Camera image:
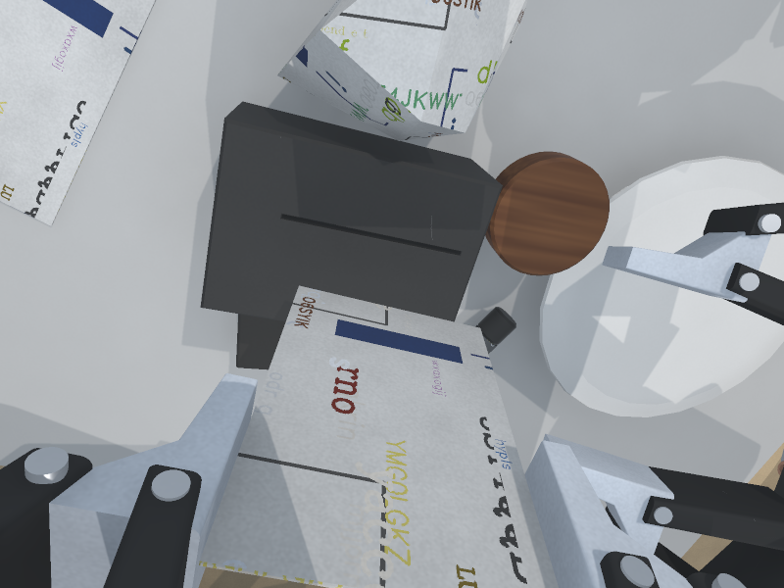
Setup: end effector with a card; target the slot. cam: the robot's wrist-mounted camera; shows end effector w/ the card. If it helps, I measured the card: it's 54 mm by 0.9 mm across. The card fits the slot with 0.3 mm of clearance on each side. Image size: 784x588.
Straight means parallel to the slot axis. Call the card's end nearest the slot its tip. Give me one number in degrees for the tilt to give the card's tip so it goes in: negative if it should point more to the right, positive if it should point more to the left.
+7°
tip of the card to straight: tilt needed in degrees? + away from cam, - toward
-2°
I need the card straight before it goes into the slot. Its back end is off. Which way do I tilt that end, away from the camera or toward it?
Away from the camera.
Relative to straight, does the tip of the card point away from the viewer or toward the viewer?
away
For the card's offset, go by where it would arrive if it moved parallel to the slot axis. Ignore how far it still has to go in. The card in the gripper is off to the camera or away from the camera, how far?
Away from the camera, 17.9 mm.
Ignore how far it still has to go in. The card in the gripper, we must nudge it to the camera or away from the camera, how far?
To the camera, 17.9 mm.
